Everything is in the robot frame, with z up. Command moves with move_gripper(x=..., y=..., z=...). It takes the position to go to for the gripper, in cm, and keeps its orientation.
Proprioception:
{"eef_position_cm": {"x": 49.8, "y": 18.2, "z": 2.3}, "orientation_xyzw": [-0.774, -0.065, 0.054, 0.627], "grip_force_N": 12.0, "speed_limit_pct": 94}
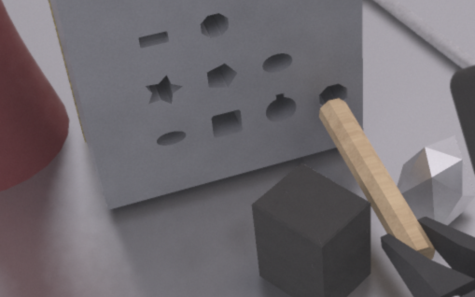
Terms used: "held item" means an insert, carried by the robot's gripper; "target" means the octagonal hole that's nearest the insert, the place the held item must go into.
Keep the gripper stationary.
move_gripper(x=49.8, y=18.2, z=2.3)
